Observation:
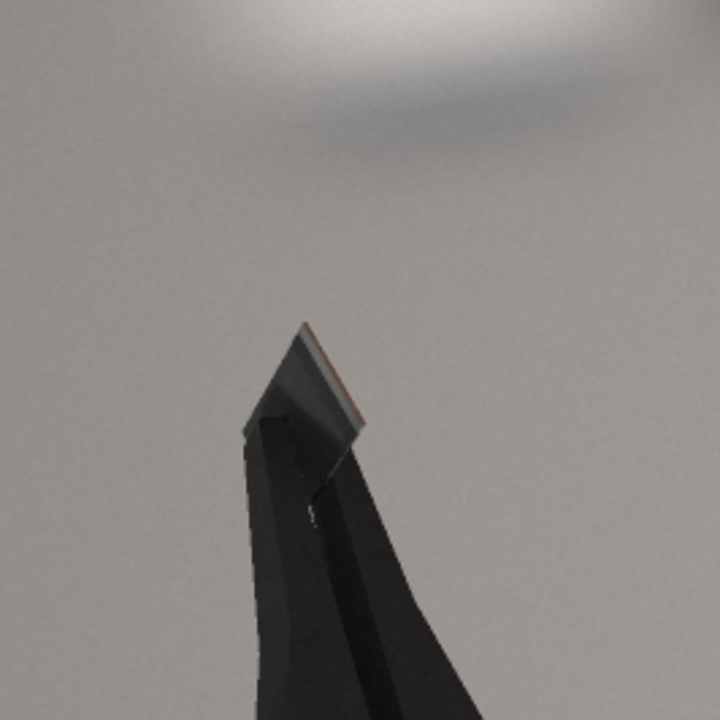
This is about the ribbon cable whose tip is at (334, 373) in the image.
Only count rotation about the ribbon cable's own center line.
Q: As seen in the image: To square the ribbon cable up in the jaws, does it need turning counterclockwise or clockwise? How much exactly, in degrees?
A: Clockwise, 17°

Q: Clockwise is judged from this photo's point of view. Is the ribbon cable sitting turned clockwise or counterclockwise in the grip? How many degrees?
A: Counterclockwise, 17°

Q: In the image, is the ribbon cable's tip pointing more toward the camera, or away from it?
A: Toward

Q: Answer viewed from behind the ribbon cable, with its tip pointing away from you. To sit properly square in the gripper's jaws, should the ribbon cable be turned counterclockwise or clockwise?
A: Counterclockwise
